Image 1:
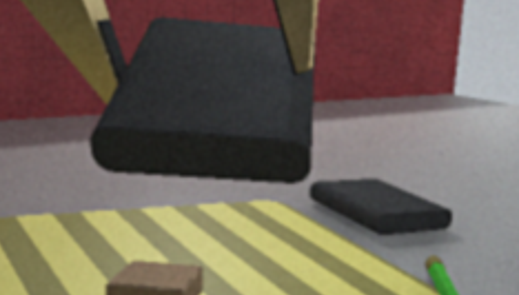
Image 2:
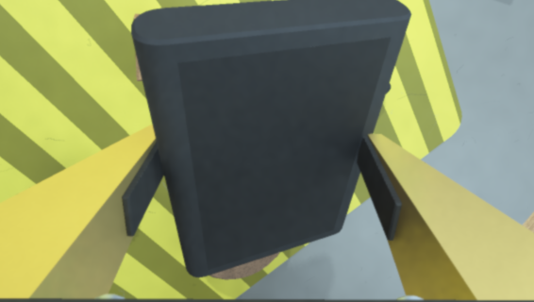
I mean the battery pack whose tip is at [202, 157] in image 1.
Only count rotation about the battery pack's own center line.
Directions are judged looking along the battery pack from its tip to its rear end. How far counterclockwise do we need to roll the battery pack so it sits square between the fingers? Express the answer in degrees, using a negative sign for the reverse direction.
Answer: 18
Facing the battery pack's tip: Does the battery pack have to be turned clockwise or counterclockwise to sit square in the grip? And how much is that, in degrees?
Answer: 18° counterclockwise
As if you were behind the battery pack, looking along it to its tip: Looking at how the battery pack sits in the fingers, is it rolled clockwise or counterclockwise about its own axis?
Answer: Counterclockwise
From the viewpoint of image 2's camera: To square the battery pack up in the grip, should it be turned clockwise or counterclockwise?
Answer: Clockwise
